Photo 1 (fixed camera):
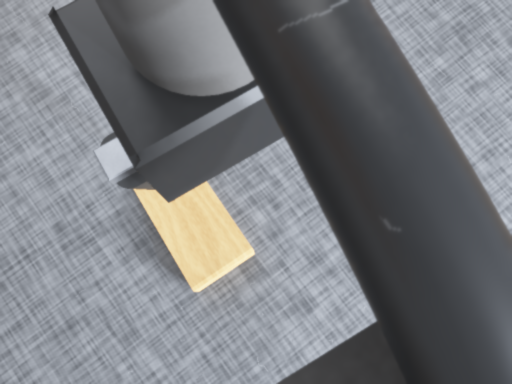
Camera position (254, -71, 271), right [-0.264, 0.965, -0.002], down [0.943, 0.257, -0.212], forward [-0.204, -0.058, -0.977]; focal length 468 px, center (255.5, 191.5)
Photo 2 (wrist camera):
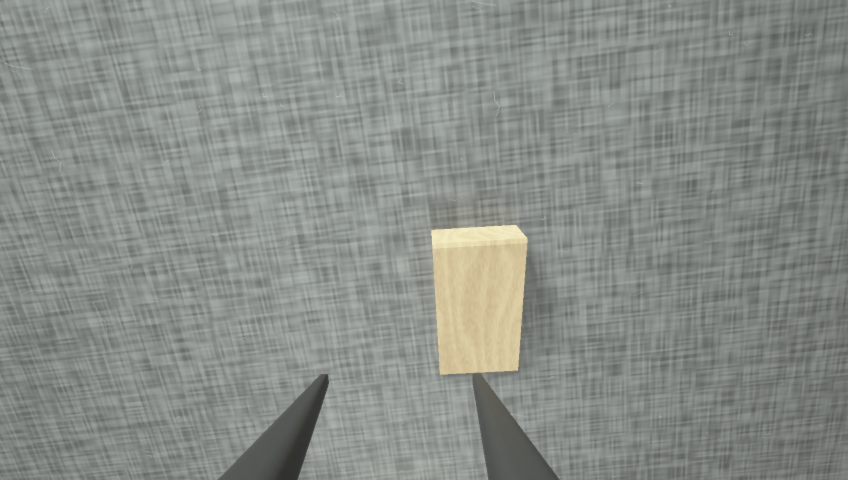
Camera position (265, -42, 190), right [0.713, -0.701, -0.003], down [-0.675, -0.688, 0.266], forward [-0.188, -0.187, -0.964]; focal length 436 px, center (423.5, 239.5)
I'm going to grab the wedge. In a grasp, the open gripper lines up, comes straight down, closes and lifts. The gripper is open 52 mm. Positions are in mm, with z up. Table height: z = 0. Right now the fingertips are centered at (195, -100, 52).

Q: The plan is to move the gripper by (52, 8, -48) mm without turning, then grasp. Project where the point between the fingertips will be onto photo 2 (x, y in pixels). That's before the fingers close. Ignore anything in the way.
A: (477, 233)

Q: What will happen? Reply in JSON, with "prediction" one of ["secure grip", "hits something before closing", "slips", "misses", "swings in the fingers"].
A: {"prediction": "secure grip"}

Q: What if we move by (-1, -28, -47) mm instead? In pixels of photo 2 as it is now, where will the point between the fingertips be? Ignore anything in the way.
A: (445, 360)

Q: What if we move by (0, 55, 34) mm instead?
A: (242, 320)

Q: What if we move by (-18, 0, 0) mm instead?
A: (366, 408)

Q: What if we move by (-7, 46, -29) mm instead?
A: (313, 278)

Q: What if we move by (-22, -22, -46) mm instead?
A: (407, 381)
